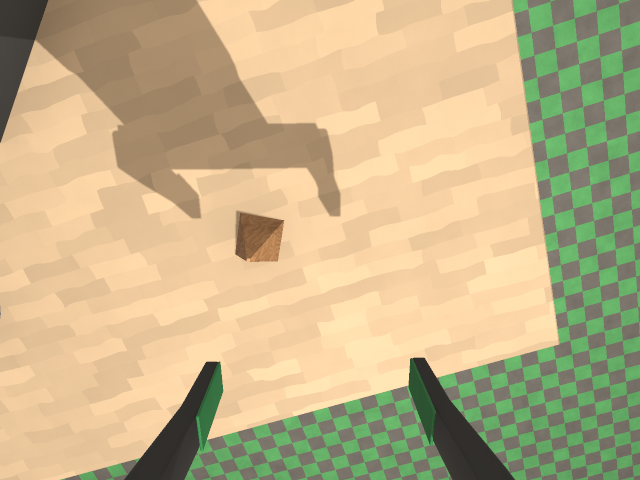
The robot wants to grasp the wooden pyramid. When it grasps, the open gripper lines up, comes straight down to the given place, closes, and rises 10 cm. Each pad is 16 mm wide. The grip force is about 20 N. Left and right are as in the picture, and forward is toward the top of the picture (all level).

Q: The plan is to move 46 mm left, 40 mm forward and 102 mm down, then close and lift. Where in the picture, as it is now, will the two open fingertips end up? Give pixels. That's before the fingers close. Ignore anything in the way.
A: (186, 235) and (311, 233)

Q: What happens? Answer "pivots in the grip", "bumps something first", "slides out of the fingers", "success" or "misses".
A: success

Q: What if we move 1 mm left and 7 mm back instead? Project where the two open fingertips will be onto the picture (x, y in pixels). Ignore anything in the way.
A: (221, 388) and (406, 384)

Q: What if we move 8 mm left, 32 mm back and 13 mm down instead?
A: (218, 412) and (384, 408)

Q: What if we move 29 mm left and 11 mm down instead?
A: (168, 362) and (345, 359)

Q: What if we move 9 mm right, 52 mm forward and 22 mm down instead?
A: (242, 256) and (423, 253)
